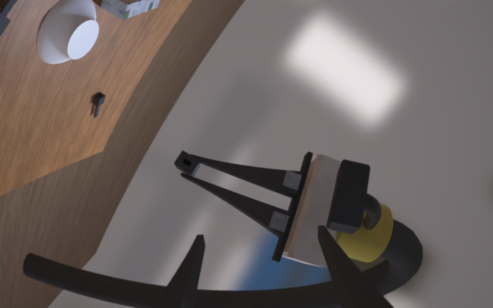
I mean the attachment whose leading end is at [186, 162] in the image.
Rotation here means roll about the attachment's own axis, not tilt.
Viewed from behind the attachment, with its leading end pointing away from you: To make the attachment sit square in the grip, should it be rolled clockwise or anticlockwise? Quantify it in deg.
10° clockwise

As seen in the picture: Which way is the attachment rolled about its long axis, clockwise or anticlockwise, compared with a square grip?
Clockwise

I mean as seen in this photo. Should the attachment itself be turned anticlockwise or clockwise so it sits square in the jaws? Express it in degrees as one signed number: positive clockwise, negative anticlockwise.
-10
